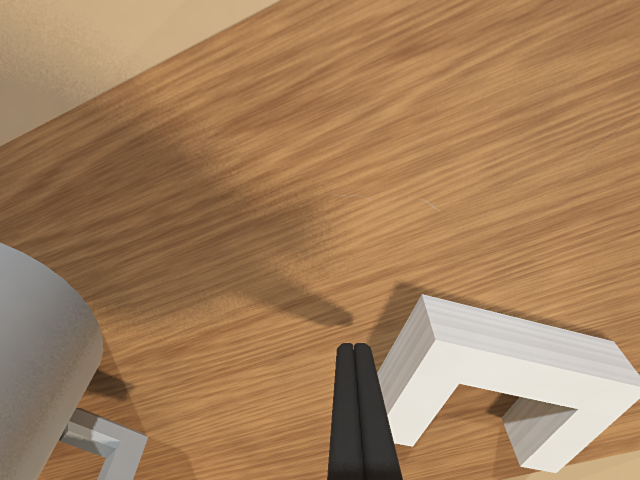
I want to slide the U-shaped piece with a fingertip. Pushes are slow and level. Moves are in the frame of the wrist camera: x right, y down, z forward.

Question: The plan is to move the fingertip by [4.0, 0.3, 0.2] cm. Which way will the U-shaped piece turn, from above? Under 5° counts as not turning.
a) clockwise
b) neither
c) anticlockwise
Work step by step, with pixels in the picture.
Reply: The push goes from [353, 348] to [467, 354].
In the picture, it goes mostly right.
The center of mass is at [501, 380].
The push's line passes above the center of mass.
Pushing right, above the center of mass, turns it clockwise.
Answer: a

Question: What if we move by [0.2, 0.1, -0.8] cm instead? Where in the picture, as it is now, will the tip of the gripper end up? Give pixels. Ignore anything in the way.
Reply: [360, 358]

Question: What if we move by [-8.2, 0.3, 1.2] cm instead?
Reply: [131, 347]

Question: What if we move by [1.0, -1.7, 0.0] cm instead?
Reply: [383, 298]
